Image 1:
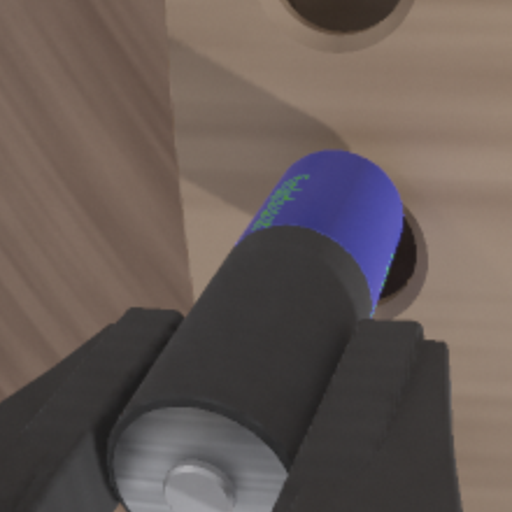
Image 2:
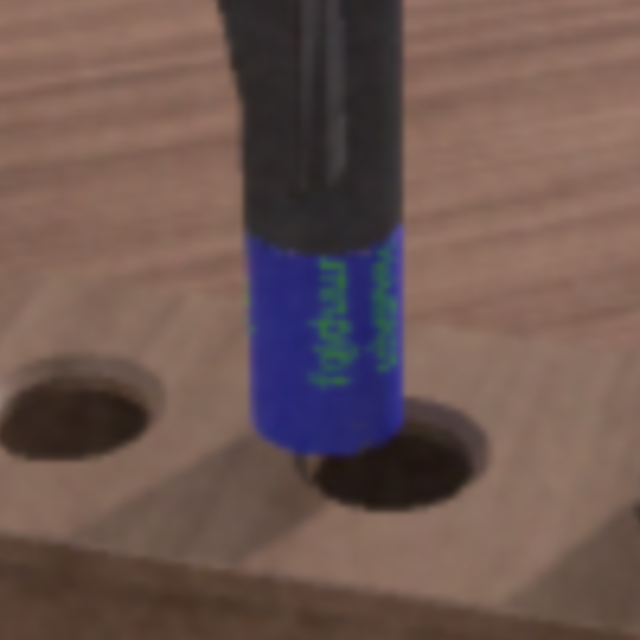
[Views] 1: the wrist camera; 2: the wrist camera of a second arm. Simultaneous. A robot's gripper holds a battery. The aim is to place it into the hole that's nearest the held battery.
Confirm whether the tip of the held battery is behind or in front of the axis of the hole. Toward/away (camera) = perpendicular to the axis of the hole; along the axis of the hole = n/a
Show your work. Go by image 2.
Image 2: tip at (327, 417), hole at (392, 452)
Image 1: tip at (338, 211), hole at (347, 254)
Let g be the gap along the axis, d the offset away from image 2's camera, and s the offset to the right in image 2
s ≈ -6.0 mm
In image 2 it looks 3.4 mm out along the axis: 0.81 g + 0.58 d + 0.01 s = 3.4
In image 1 it looks -3.5 mm out along the axis: 0.47 g - 0.66 d + 0.59 s = -3.5
Solving: g = 2.9 mm, d = 2.0 mm
Answer: Behind
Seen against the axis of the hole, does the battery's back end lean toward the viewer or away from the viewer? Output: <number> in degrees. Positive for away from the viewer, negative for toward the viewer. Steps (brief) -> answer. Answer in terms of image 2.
If it were straight, the battery would be seen about 55° from end-on
It's seen about 58° from end-on
Its back end leans 58 - 55 = 3° away from the viewer, so its tip points toward the viewer
Answer: +3
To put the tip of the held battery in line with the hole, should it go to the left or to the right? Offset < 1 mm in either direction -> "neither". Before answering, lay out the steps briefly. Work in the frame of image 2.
Tip at (327, 417), hole at (392, 452)
Gap along the axis ≈ 2.9 mm
Pushed straight in, it lands at (328, 442)
Its miss has a component of 63.5 px to the left
Scale that way ≈ 10.63 px/mm
Offset = 63.5 / 10.63 = 6.0 mm
Answer: Right
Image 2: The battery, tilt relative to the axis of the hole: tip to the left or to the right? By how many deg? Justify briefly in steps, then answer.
Tip at (327, 417)
20 mm back along its center line: (323, 228)
If it were straight, that would be at (320, 232)
The difference has a component of 3.7 px to the right
At about 11.18 px/mm, that's 3.7 / 11.18 = 0.3 mm
Its back end leans asin(0.3 / 20) = 1° that way, so its tip points to the left
Answer: 1° left
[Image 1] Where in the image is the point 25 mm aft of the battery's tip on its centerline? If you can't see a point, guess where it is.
(284, 318)
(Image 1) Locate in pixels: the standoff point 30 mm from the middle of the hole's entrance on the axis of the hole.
(271, 391)
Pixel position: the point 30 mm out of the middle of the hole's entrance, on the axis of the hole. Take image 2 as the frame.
(385, 171)
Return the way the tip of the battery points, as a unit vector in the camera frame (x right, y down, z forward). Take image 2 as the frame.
[-0.02, 0.89, 0.45]
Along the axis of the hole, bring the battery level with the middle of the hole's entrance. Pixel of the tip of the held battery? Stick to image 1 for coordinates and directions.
(344, 201)
